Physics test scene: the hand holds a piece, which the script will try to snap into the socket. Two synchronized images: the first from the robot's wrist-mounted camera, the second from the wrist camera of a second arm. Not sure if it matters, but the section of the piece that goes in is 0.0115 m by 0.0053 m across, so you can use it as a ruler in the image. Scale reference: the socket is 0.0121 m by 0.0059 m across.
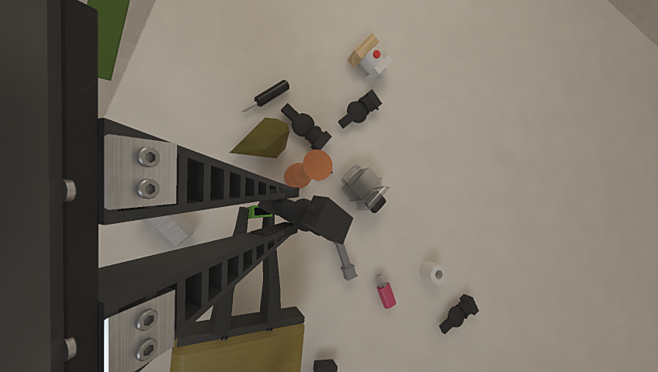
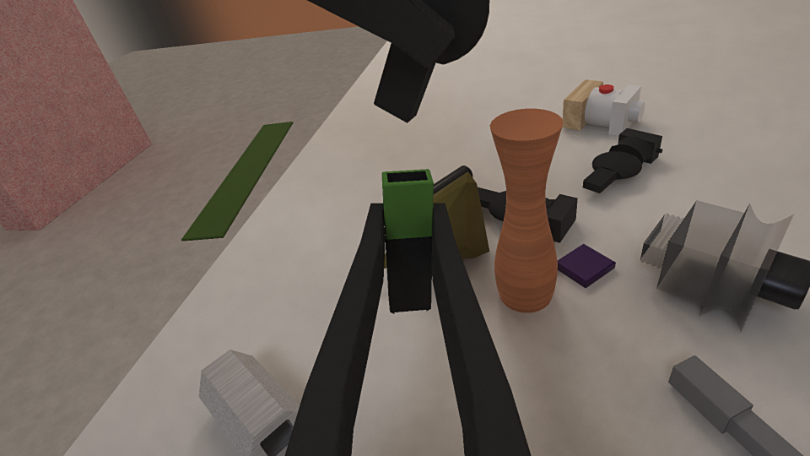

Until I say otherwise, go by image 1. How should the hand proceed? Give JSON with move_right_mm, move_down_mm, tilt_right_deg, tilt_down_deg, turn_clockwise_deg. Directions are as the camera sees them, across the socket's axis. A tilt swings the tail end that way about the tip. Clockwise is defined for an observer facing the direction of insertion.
{"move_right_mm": 3.2, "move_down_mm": 2.2, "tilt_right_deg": -18, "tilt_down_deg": -10, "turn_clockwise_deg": -31}

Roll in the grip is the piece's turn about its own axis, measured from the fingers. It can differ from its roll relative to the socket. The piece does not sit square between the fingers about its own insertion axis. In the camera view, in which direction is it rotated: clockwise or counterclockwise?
Clockwise

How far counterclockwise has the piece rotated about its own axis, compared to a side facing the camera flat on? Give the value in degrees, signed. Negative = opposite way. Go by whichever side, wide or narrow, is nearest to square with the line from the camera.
-16.4
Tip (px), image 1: [265, 206]
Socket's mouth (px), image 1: [262, 211]
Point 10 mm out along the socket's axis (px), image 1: [265, 210]
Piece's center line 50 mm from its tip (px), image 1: [315, 217]
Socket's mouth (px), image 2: [407, 176]
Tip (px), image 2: [394, 110]
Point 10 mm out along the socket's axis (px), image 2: [406, 146]
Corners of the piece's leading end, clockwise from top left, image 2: [374, 104], [382, 99], [414, 116], [407, 123]
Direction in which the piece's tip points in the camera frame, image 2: [-0.30, 0.68, 0.67]
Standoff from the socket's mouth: 20.1 mm
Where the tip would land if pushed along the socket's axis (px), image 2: [396, 173]
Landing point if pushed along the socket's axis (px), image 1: [258, 208]

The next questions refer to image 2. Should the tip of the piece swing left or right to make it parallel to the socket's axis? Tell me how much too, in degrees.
Right, 18.3 degrees

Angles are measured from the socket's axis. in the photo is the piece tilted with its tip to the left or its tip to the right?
left
